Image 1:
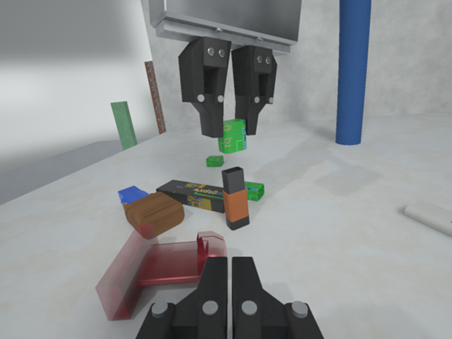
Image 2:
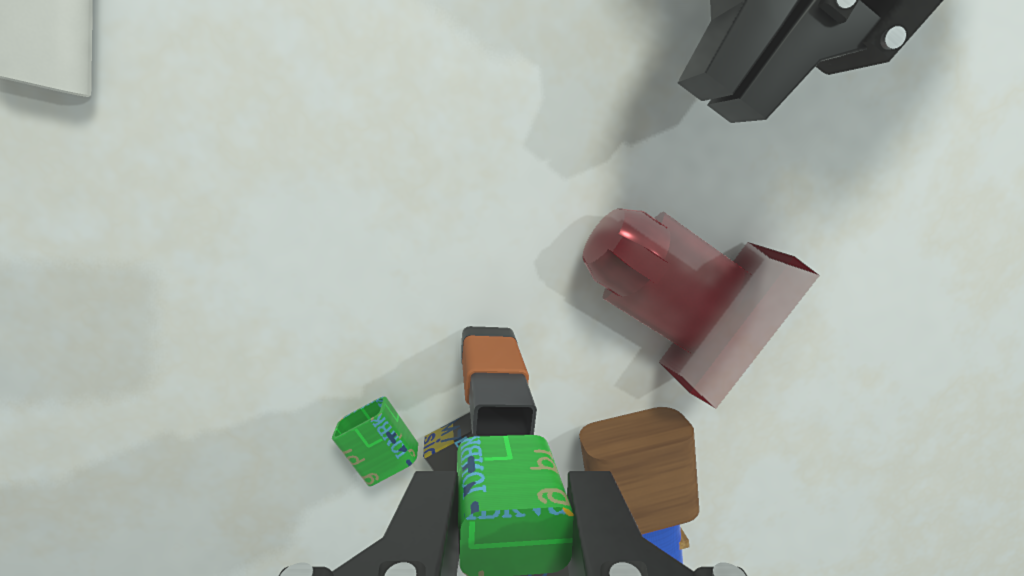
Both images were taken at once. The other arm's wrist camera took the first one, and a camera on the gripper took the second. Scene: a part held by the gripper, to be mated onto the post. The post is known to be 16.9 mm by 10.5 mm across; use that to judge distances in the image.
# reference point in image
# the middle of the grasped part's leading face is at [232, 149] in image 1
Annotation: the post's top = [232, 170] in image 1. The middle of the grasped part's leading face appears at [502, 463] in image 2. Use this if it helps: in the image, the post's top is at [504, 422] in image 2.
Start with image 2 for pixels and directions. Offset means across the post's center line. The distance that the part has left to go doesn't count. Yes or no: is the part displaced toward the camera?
Yes
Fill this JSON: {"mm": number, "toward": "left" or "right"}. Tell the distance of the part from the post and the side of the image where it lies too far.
{"mm": 2.4, "toward": "left"}
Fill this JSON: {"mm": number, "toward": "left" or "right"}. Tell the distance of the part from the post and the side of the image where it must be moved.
{"mm": 2.4, "toward": "right"}
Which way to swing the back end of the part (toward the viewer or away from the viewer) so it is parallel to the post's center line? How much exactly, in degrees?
away, 1°
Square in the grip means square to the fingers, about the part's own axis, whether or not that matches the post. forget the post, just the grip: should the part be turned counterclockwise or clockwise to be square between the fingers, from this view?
counterclockwise
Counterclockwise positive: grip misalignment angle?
-3°
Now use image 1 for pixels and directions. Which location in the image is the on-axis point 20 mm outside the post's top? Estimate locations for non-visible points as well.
[229, 147]
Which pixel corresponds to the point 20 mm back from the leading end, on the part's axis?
[230, 125]
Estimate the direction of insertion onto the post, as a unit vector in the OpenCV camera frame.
[0.10, 0.94, 0.33]
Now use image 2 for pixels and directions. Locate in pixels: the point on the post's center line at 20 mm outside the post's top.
[515, 471]
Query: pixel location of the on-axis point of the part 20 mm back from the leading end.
[515, 528]
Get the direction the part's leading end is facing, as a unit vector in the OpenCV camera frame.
[-0.14, -0.25, 0.96]
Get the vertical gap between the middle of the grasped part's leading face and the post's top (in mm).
17.2 mm
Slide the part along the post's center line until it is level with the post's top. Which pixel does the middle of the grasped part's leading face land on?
[495, 421]
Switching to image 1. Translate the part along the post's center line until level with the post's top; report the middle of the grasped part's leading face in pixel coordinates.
[235, 169]
